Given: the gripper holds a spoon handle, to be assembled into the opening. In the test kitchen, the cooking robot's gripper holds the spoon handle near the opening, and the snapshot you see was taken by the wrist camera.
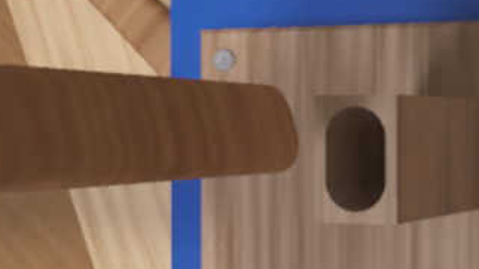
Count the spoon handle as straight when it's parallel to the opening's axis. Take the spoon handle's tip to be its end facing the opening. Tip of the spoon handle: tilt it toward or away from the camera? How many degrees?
Toward, 4°
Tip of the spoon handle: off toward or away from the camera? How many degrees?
Away, 4°
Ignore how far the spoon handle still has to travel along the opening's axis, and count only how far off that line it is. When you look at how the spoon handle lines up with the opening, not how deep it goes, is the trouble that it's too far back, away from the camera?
Yes
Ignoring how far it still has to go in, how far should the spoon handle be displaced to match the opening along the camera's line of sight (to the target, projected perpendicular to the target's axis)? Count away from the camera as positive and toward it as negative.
-5.3 mm
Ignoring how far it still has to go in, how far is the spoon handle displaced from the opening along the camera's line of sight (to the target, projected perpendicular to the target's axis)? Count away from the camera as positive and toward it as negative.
+5.3 mm
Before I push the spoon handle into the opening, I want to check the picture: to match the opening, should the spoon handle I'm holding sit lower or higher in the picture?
lower
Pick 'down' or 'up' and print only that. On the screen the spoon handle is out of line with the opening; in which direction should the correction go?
down
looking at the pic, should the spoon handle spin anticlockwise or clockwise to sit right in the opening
clockwise
